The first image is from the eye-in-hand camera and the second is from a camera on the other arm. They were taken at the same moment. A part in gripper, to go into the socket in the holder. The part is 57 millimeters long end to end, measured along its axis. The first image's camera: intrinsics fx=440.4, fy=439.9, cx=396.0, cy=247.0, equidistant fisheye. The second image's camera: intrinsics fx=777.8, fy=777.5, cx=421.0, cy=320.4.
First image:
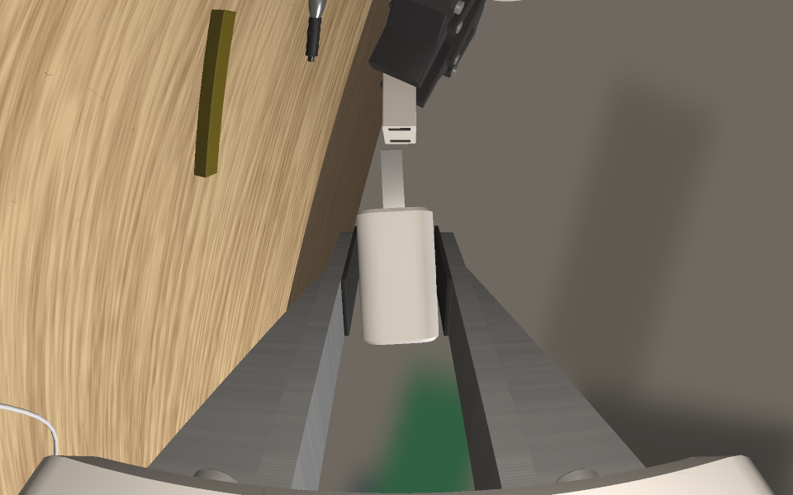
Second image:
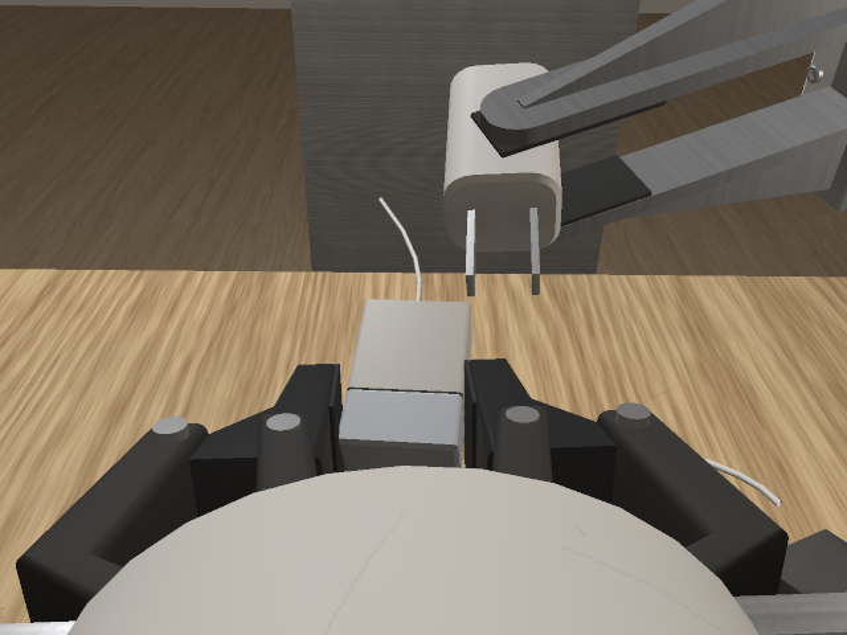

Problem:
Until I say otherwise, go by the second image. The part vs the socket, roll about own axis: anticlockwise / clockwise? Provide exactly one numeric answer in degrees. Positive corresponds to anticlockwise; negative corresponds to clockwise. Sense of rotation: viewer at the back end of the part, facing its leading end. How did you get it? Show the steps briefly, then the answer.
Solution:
Across its leading end, its midline runs from (466, 287) to (539, 285)
Matched to the socket, that would run from (466, 286) to (539, 286)
So it's rolled about 2° clockwise
Final answer: -2

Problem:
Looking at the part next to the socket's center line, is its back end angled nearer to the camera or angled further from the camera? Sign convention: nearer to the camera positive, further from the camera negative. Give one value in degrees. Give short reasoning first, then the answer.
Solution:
Leading end at (502, 286)
30 mm back along its center line: (502, 180)
If it were straight, that would be at (508, 185)
The difference has a component of 4.9 px nearer to the camera
At about 3.59 px/mm, that's 4.9 / 3.59 = 1.4 mm
Its back end leans asin(1.4 / 30) = 3° that way, so its leading end points further from the camera
Final answer: 3

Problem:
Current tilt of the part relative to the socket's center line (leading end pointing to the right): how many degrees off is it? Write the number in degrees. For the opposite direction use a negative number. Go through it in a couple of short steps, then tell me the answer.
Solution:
Leading end at (502, 286)
30 mm back along its center line: (502, 180)
If it were straight, that would be at (508, 185)
The difference has a component of 6.4 px to the left
At about 4.6 px/mm, that's 6.4 / 4.6 = 1.4 mm
Its back end leans asin(1.4 / 30) = 3° that way, so its leading end points to the right
Final answer: 3

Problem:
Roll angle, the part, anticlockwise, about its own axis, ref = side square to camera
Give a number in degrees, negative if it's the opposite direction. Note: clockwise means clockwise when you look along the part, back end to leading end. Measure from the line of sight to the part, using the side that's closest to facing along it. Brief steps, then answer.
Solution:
Across its leading end, its midline runs from (466, 287) to (539, 285)
Square to the camera, that would run from (466, 286) to (539, 286)
So it's rolled about 1° clockwise
Final answer: -1
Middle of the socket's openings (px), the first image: (399, 135)
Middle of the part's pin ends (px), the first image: (391, 154)
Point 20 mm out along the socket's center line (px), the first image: (399, 190)
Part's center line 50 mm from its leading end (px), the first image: (399, 314)
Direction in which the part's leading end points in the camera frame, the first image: [-0.05, -1.00, 0.04]
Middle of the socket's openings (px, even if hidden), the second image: (419, 321)
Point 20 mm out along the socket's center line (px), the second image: (430, 245)
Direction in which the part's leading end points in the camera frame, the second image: [-0.06, 0.79, -0.60]
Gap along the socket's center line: 11.5 mm
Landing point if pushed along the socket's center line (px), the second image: (500, 332)
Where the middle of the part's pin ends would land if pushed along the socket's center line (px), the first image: (391, 120)

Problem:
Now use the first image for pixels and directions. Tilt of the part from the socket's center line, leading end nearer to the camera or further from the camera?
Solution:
Nearer
